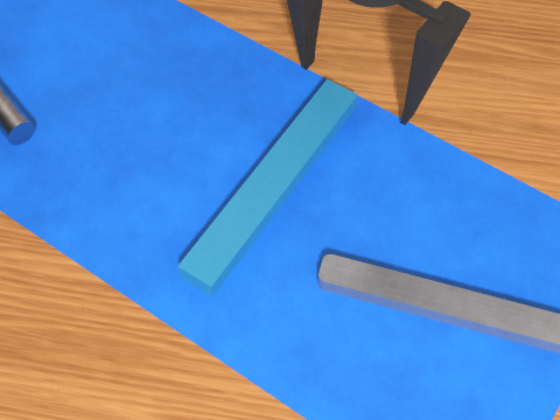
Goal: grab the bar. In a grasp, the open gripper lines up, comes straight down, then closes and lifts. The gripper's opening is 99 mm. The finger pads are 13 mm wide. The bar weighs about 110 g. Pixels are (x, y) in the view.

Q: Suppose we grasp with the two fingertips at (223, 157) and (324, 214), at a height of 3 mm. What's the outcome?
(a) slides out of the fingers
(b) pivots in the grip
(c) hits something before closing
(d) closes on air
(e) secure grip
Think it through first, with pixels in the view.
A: Way in: clear.
The fingers overlap it by 15 mm from their tips.
Width at the pads: 30 mm
Once gripped, the pads press on it head-on.
Weight: about 110 g
Center of mass: (273, 181), 1 mm horizontally from the middle of where it's gripped
The pads can hold that.
Answer: e
